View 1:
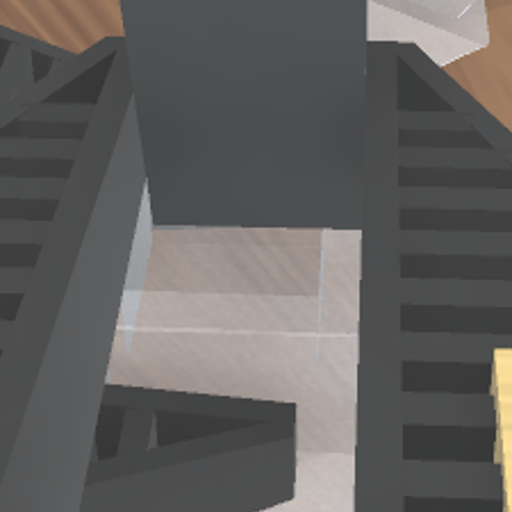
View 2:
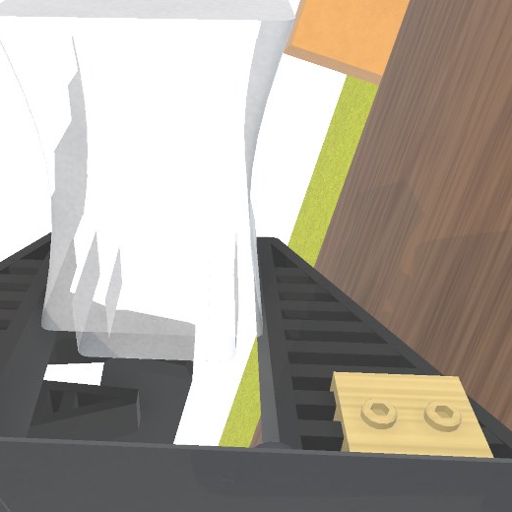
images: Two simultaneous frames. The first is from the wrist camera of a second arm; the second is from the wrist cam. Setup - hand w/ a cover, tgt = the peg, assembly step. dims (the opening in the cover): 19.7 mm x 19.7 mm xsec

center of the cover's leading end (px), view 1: [228, 230]
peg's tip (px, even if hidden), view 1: [265, 164]
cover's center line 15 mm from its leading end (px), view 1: [231, 336]
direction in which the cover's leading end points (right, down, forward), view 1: [0.01, -0.80, -0.59]
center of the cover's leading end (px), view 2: [162, 311]
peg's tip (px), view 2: [154, 336]
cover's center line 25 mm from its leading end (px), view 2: [159, 205]
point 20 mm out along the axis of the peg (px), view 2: [171, 264]
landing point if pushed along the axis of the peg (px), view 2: [153, 349]
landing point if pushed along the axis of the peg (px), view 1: [222, 161]

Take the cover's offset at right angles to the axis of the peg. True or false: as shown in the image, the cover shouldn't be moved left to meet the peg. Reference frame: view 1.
True

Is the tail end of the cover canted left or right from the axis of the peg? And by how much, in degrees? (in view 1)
2 deg left

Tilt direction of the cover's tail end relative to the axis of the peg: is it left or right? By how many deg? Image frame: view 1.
2 deg left

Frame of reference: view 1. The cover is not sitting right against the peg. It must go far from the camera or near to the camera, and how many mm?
Near to the camera, by 1 mm.

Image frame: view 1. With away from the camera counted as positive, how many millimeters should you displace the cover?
-1 mm

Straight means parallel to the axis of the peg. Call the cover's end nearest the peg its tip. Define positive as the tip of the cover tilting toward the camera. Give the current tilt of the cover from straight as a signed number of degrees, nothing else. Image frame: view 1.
-12

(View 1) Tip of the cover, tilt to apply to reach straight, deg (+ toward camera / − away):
12°

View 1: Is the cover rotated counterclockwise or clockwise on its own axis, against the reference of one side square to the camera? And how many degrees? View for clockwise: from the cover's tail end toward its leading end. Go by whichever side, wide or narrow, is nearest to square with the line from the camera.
6 deg counterclockwise

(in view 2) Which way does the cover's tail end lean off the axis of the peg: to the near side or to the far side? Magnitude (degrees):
1 deg to the near side
